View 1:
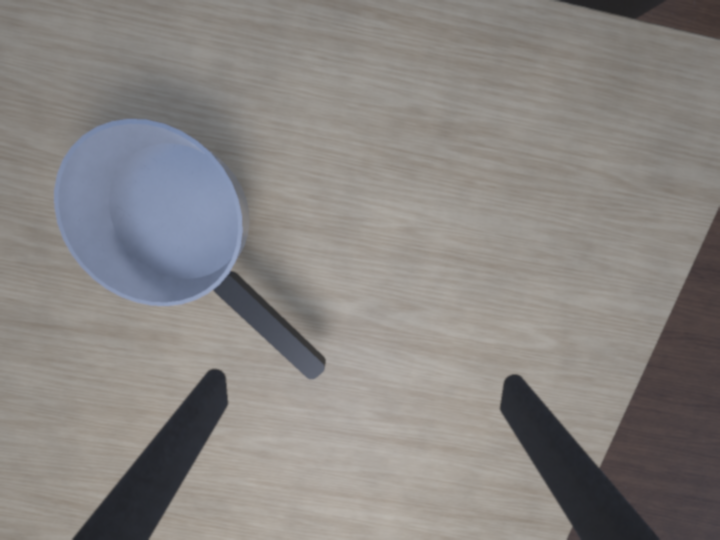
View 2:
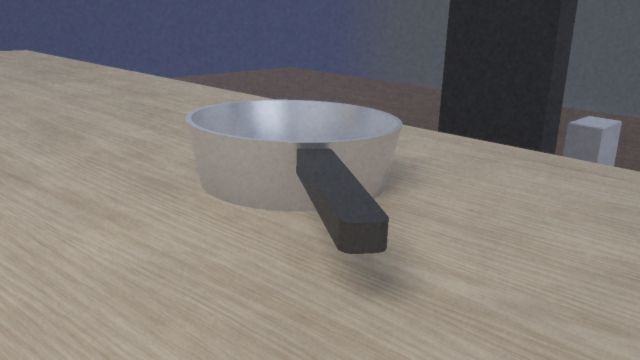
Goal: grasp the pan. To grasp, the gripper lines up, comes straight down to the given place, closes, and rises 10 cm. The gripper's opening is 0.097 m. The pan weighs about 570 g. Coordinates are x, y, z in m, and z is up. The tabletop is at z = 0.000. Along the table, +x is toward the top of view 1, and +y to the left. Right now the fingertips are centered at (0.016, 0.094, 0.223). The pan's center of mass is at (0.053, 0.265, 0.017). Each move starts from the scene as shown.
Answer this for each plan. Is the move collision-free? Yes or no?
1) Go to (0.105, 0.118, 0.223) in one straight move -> Yes
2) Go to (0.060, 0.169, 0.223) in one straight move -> Yes
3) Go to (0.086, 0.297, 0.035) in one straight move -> No
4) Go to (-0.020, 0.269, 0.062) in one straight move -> Yes
